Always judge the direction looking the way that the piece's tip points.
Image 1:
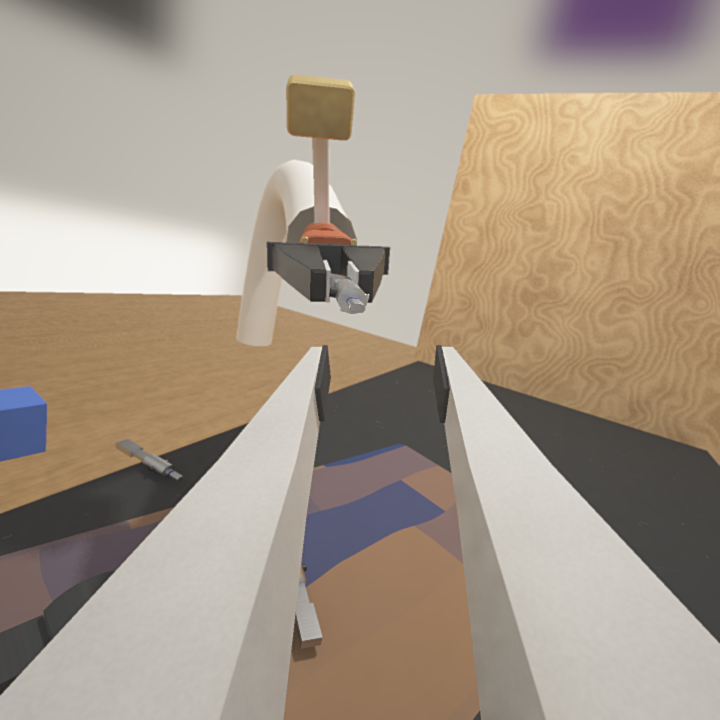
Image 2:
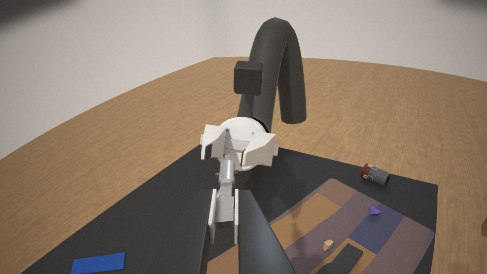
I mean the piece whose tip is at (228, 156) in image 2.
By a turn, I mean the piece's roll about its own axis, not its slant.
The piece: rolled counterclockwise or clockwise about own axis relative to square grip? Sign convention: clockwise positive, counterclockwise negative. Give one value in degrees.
-9
